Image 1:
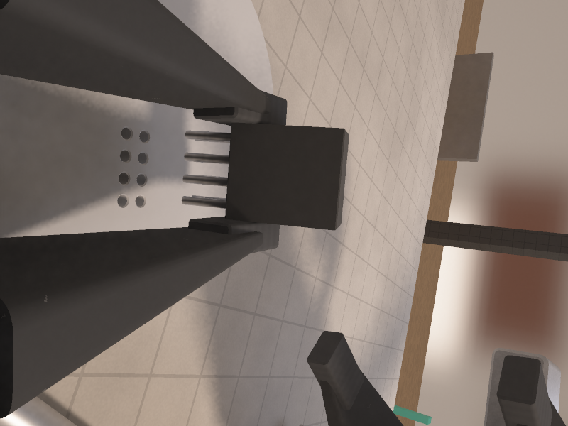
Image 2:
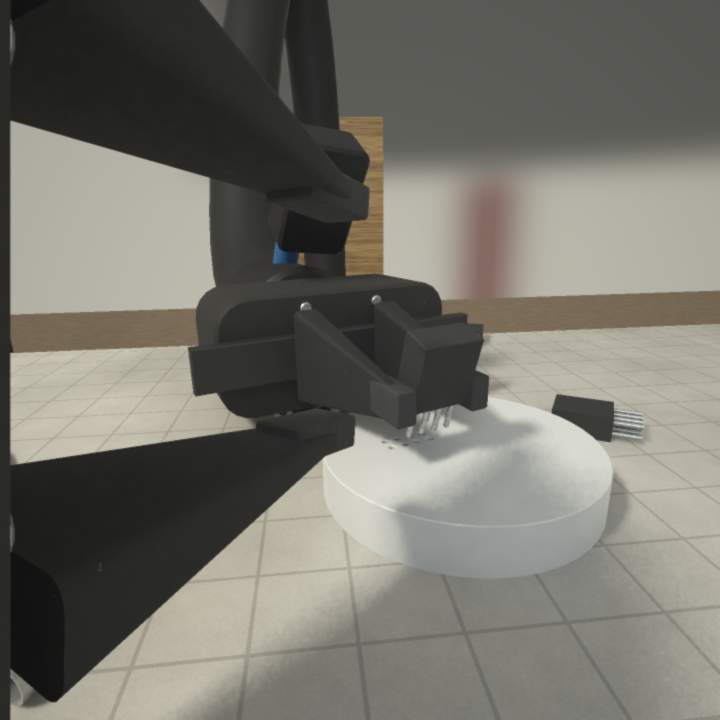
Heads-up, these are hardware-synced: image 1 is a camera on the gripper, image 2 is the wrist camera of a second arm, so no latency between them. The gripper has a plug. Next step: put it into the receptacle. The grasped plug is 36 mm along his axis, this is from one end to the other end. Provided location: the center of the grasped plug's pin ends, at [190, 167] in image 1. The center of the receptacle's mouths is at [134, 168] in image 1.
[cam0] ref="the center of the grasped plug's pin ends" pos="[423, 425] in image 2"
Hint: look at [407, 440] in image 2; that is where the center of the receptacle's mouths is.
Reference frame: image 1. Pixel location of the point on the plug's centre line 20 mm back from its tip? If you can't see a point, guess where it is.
[270, 174]
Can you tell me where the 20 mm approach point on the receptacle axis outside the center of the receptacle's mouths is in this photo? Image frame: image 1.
[199, 172]
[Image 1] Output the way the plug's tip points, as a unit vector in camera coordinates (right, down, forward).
[-0.97, -0.09, 0.22]
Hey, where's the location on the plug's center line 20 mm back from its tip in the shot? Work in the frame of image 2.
[435, 378]
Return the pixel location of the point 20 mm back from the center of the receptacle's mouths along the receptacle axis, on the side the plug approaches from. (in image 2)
[408, 388]
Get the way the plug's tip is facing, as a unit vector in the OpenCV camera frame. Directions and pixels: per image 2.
[-0.11, 0.83, 0.54]
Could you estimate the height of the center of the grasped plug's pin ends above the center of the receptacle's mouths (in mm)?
9.0
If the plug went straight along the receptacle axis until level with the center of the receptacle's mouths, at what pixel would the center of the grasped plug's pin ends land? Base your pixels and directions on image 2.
[423, 449]
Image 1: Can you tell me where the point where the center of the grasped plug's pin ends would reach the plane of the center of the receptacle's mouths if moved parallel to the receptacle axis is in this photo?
[162, 166]
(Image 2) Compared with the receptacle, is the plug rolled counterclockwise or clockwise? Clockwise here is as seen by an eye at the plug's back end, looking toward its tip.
Counterclockwise
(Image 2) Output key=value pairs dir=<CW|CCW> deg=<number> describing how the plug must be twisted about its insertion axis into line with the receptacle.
dir=CW deg=2
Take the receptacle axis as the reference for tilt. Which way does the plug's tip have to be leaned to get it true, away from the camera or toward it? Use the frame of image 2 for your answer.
Toward
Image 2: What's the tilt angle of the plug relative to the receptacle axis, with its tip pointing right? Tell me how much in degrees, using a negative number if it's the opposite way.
-9
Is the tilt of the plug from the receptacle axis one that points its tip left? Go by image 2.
Yes
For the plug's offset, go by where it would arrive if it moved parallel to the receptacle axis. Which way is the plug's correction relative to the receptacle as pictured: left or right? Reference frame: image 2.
Left
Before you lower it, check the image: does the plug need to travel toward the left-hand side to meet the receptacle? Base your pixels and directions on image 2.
Yes
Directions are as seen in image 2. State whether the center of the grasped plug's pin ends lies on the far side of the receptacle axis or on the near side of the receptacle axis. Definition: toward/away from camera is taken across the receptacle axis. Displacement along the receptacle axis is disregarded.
Near side
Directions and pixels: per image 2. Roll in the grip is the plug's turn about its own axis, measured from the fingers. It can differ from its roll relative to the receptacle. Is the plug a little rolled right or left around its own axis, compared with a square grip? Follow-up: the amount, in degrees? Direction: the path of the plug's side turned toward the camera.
0 degrees
